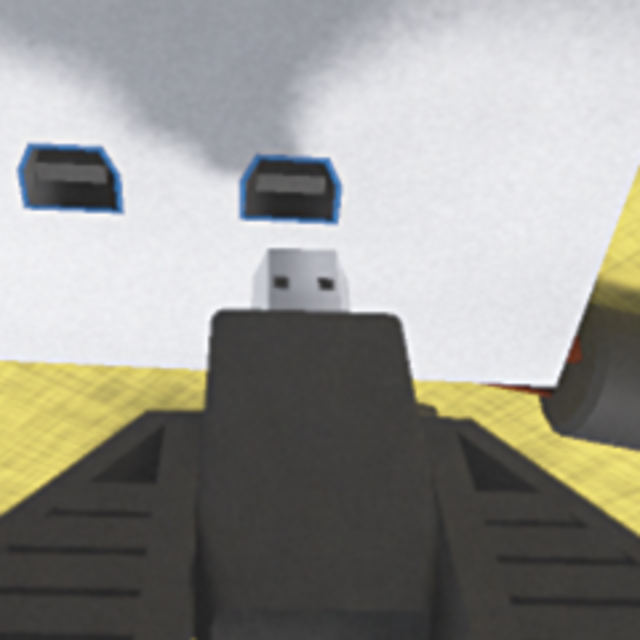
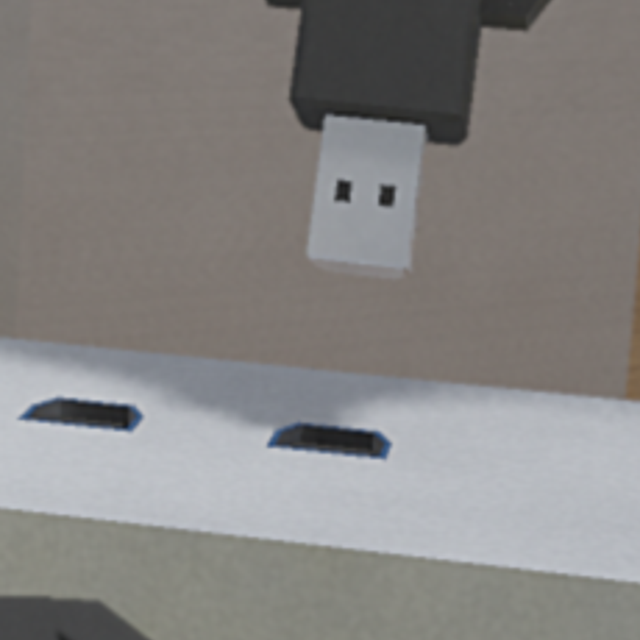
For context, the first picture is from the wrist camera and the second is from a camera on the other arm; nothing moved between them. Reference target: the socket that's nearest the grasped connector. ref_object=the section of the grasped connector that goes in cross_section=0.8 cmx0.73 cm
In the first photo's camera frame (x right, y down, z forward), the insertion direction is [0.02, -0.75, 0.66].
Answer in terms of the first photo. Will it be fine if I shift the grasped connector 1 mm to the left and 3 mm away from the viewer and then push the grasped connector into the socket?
Not yet. Tilt the grasped connector's back end 2° to the left and 19° away from the viewer, pivoting on its leading end. Then make that move, and guide it straight in.
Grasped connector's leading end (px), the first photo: (299, 284)
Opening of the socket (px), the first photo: (290, 190)
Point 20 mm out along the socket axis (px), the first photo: (284, 365)
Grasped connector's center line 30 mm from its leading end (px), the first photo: (311, 538)
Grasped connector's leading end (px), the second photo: (359, 269)
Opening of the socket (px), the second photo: (332, 440)
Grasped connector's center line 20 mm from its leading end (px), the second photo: (390, 31)
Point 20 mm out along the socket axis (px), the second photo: (349, 199)
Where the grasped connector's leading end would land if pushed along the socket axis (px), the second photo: (347, 432)
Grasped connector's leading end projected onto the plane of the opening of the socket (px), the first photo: (302, 168)
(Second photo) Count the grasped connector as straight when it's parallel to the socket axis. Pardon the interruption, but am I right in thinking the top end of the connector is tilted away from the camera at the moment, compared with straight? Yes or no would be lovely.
Yes
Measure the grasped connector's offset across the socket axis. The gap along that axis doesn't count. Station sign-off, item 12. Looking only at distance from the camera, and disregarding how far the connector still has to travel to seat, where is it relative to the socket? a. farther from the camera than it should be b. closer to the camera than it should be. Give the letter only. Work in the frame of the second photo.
a
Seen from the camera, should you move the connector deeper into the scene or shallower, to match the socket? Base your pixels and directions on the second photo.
Shallower
